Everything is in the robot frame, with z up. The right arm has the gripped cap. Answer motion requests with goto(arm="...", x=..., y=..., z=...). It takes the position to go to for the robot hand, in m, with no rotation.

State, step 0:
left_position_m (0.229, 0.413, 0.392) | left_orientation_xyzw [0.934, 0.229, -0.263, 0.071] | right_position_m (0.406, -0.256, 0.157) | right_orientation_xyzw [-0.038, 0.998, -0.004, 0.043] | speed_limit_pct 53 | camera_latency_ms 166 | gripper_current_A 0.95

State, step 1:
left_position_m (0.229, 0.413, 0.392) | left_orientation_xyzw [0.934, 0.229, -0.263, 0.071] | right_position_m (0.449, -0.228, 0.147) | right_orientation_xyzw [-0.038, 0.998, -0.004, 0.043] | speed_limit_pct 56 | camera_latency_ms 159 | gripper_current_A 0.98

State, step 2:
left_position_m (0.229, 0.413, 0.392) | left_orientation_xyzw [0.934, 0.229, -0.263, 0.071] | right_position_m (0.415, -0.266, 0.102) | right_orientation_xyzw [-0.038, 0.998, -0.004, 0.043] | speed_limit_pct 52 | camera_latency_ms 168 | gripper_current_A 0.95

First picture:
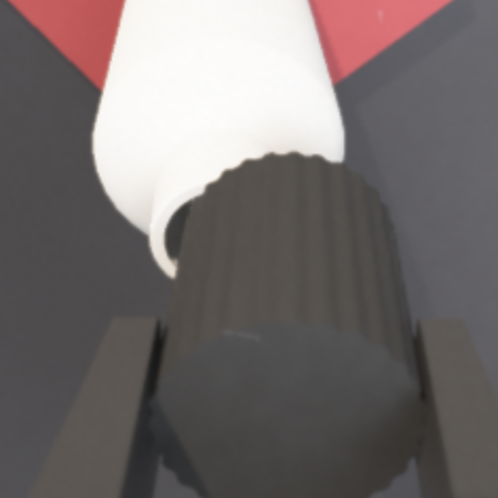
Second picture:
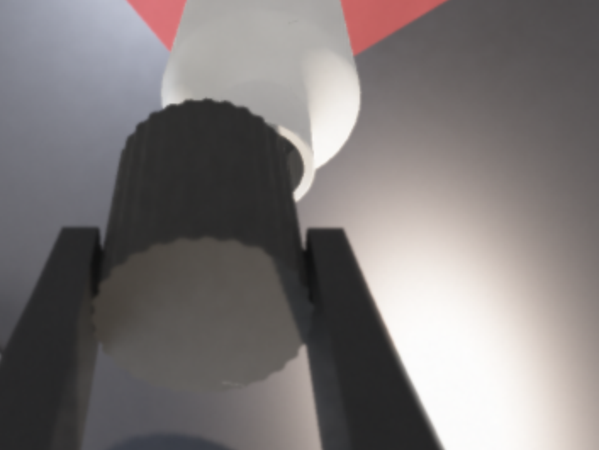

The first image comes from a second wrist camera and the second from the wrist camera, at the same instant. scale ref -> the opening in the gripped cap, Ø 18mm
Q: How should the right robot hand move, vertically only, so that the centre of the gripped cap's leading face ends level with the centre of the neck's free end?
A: goto(arm="right", x=0.415, y=-0.266, z=0.101)

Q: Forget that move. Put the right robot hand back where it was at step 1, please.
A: goto(arm="right", x=0.449, y=-0.228, z=0.147)
